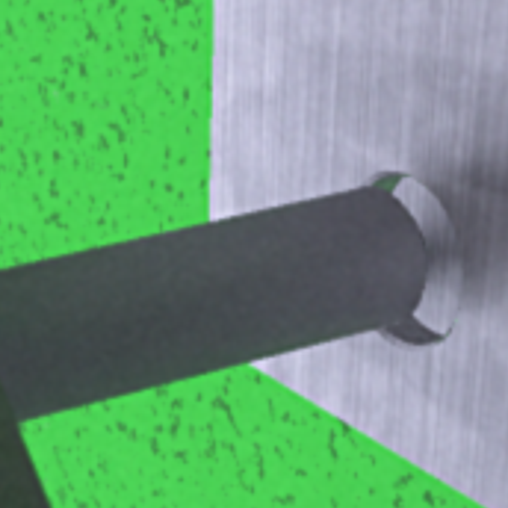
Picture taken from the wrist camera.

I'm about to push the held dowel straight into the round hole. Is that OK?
Yes. It's lined up and straight, so slide it straight in.
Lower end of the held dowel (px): (389,253)
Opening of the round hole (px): (400,261)
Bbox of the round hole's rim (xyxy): [346, 176, 459, 346]
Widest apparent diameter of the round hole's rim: 173 px
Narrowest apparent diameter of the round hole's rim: 108 px
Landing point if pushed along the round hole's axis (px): (401,250)
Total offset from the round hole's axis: 0.9 mm
